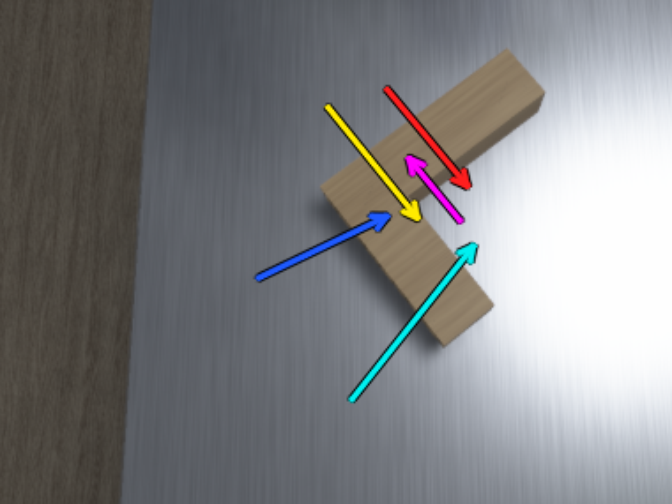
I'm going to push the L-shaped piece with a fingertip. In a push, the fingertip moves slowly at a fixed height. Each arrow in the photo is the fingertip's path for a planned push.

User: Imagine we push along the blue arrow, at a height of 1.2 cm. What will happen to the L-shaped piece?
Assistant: It slides along with almost no turn.
